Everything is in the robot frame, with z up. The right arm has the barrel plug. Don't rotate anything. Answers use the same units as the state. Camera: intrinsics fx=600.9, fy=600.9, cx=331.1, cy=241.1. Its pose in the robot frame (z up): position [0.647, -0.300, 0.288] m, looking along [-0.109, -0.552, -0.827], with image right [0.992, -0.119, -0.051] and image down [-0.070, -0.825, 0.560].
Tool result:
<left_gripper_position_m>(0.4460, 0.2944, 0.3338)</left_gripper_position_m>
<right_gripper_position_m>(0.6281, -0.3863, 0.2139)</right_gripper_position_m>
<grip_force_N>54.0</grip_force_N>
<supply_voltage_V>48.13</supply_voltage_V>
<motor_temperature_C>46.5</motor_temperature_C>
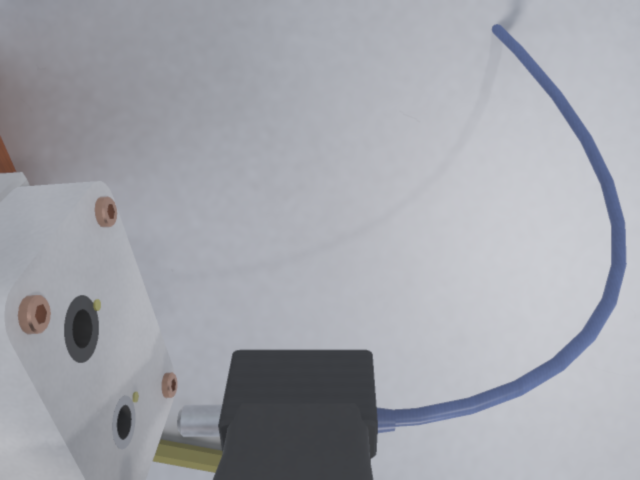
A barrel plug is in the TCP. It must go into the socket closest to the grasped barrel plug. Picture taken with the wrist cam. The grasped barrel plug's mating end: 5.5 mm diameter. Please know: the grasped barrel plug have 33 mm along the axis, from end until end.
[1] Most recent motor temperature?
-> 46.5 C
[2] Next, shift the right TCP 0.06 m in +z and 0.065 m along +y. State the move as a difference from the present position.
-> (0.0000, 0.0650, 0.0600)
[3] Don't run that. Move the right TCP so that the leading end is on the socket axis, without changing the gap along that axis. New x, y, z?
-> (0.6281, -0.3859, 0.2143)
